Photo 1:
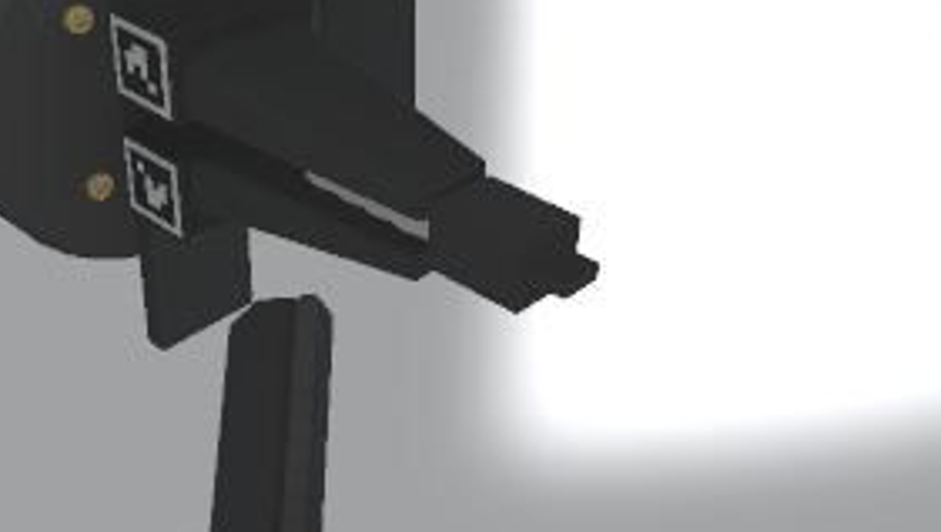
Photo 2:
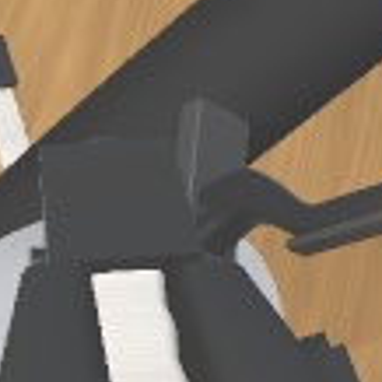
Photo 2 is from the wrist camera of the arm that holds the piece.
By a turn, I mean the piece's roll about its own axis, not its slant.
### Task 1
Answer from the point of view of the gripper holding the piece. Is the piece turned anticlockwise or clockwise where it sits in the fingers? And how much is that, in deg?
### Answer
anticlockwise, 4.6 degrees
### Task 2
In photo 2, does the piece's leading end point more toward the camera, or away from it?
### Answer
away
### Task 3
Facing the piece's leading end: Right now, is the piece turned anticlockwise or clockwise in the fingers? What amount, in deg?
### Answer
clockwise, 4.6 degrees
